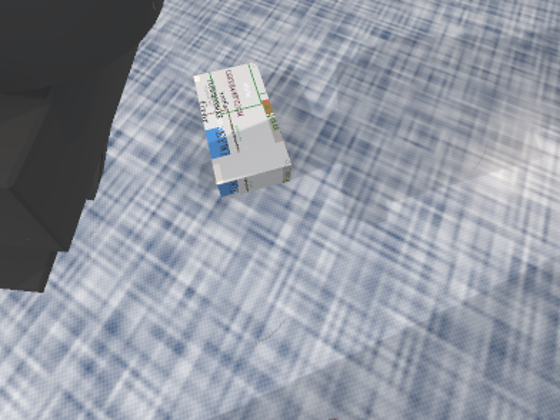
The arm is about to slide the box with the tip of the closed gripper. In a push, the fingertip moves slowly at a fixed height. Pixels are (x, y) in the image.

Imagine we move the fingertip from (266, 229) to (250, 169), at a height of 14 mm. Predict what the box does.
It slides along with almost no turn.
